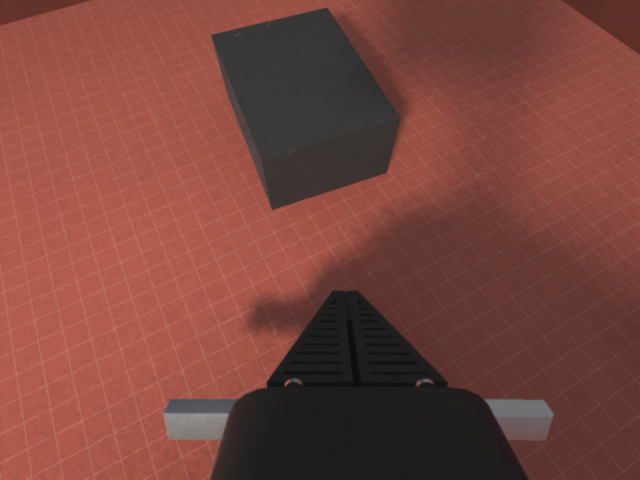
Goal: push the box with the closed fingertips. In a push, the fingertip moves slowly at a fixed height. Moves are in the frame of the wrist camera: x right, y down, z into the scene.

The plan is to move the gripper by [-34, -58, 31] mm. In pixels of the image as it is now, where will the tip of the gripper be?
[273, 181]

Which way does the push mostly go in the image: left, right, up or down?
up

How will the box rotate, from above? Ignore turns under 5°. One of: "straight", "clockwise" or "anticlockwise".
clockwise

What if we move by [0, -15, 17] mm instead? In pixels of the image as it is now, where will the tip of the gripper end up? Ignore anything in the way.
[342, 270]
